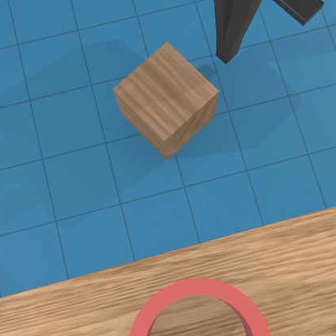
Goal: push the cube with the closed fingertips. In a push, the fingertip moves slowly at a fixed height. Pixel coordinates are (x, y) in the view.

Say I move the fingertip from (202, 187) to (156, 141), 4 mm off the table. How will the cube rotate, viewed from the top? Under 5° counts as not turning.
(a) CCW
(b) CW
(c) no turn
b
